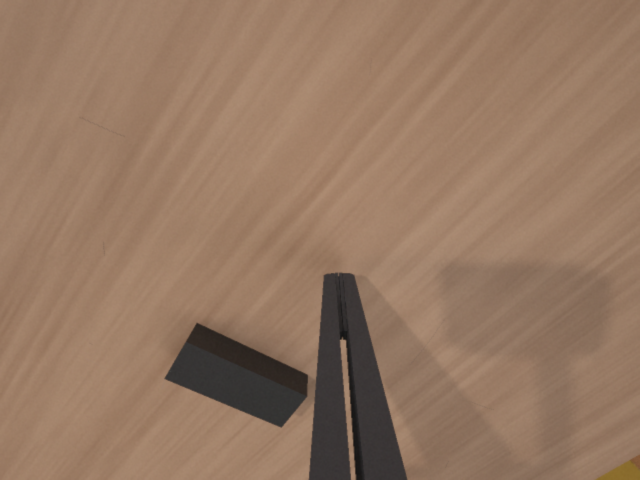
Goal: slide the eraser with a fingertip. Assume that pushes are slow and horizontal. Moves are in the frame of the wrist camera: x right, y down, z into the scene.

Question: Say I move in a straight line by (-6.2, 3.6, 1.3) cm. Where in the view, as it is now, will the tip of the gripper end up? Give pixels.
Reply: (190, 358)

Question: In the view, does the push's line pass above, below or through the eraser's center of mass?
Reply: Above it

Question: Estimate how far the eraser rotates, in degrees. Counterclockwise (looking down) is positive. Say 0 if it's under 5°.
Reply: 33

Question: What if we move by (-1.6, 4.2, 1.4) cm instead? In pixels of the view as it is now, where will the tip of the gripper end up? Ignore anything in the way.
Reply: (299, 372)

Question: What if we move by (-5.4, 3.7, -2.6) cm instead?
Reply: (164, 409)
